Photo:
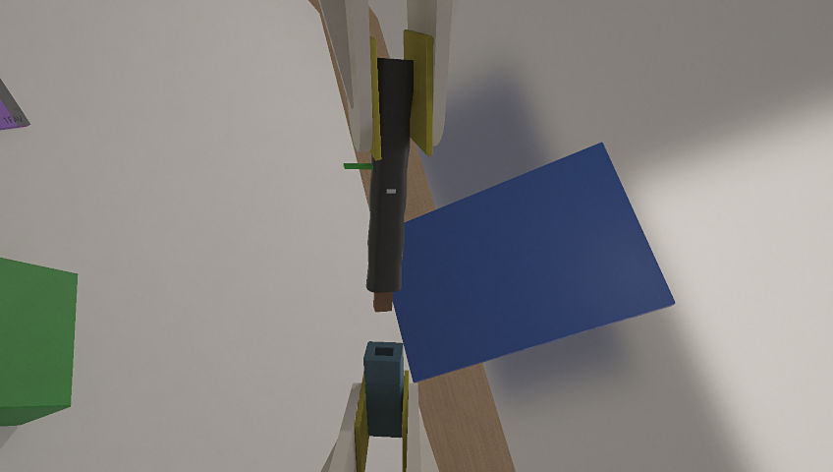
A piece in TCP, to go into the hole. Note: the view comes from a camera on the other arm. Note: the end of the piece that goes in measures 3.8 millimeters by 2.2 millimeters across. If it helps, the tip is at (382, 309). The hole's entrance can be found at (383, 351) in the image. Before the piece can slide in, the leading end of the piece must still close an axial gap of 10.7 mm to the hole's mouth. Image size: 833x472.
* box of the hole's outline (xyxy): [373, 347, 393, 355]
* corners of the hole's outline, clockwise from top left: (375, 347), (393, 347), (392, 355), (373, 354)
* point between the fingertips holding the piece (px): (394, 145)

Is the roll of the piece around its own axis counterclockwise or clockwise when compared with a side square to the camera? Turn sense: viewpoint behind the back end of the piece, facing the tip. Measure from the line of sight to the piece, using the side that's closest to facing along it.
counterclockwise
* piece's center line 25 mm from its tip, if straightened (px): (378, 204)
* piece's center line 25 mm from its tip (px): (387, 202)

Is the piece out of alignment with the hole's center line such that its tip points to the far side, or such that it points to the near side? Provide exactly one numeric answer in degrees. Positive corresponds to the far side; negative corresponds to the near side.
-3
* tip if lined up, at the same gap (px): (381, 312)
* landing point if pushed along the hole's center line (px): (384, 348)

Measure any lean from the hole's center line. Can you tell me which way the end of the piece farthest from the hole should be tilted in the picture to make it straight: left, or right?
Left

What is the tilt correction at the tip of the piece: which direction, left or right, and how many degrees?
Right, 5°
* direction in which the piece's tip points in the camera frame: [-0.07, 0.93, 0.35]

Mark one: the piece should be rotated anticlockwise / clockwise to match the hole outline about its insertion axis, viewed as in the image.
clockwise

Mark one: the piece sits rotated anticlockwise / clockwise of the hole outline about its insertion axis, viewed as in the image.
anticlockwise

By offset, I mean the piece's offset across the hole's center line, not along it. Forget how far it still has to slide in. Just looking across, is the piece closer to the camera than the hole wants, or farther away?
farther away
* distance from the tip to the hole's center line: 1.1 mm
